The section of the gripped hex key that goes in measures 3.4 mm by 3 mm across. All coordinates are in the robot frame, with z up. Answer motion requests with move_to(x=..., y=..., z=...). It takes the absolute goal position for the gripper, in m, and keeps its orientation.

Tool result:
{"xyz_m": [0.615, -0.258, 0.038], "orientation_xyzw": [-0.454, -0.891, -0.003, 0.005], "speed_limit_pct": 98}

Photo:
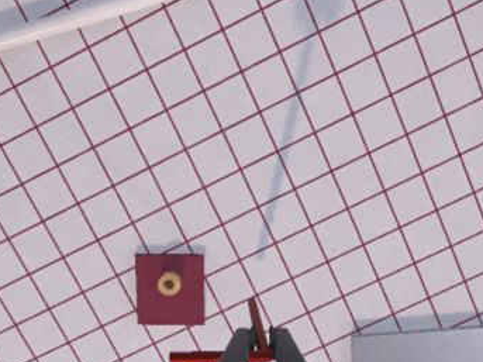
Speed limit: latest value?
98%
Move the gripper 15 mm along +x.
move_to(x=0.630, y=-0.258, z=0.038)
